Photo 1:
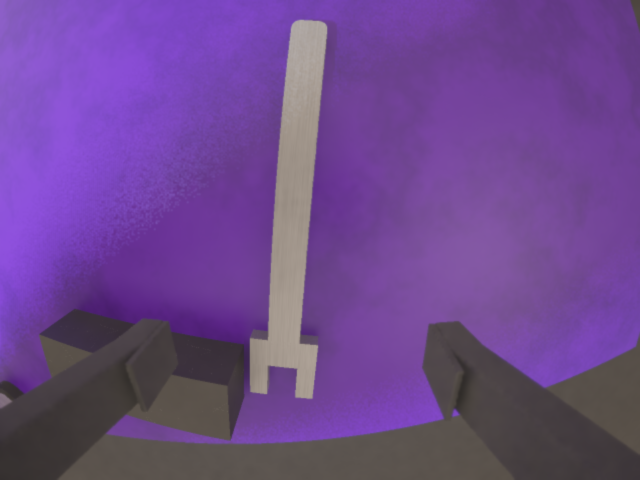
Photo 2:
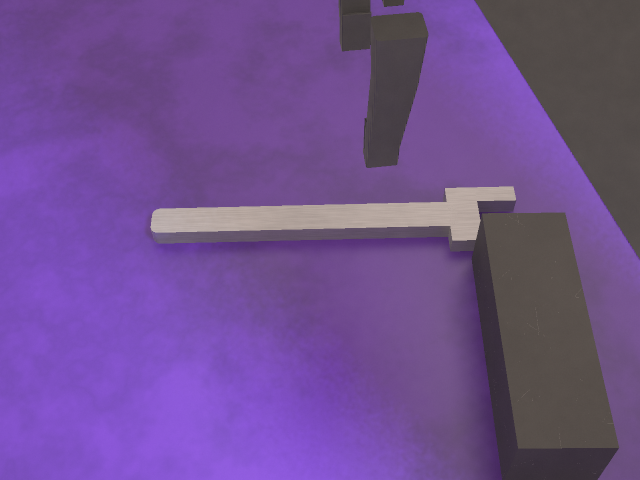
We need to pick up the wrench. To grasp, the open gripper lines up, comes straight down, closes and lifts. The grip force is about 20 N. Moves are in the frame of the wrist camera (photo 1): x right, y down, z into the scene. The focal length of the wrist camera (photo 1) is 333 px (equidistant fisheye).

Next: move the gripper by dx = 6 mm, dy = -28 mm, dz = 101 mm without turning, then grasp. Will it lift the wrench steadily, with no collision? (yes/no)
yes

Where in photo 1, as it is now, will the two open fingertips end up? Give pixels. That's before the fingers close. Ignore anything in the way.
(247, 254) and (387, 253)

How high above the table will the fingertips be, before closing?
7 mm
